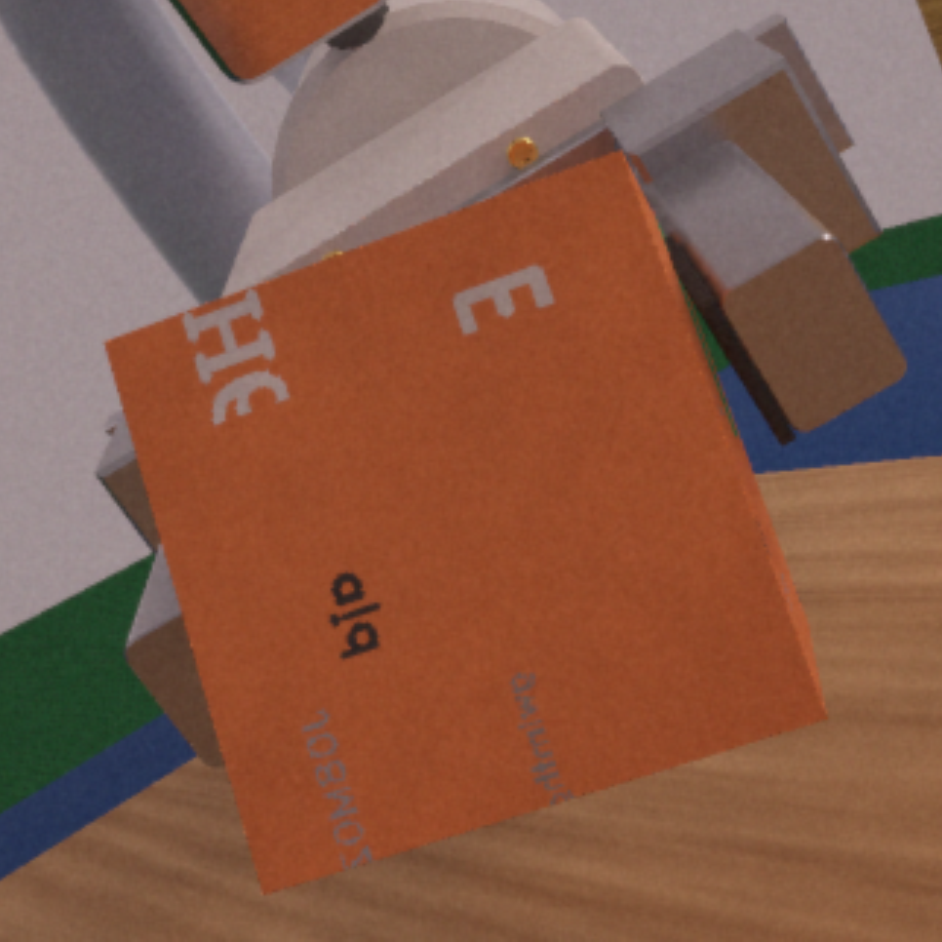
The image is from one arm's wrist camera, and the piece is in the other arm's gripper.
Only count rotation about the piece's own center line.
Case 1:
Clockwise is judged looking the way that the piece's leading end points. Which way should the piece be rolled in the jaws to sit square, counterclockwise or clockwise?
Clockwise
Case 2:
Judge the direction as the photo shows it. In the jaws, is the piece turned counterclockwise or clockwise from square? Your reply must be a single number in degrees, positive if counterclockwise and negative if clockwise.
-11
